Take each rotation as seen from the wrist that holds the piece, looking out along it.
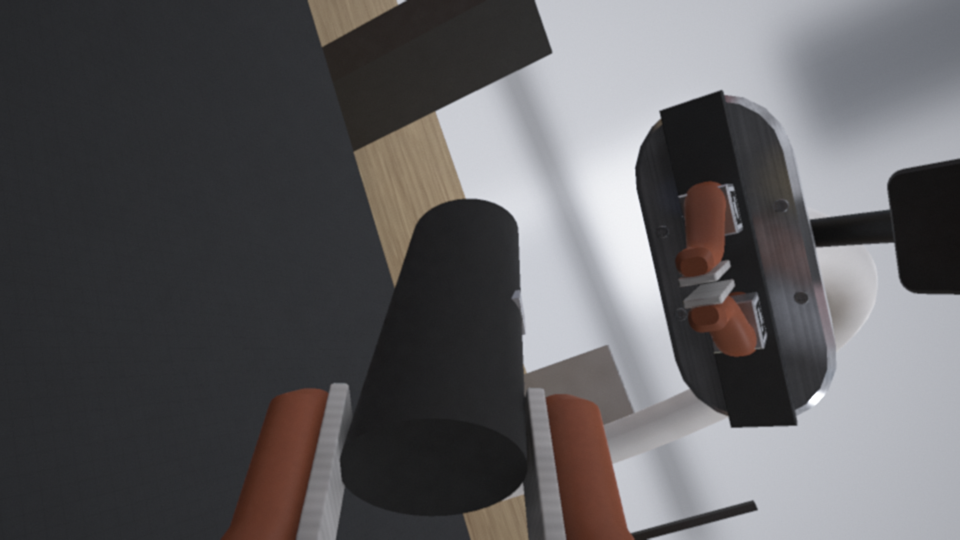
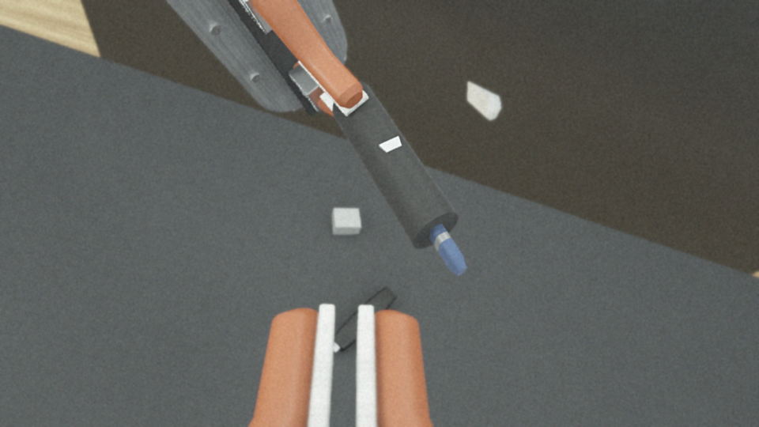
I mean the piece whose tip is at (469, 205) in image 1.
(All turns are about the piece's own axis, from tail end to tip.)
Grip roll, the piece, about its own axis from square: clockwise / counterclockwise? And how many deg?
14 degrees counterclockwise
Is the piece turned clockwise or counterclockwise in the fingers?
Counterclockwise
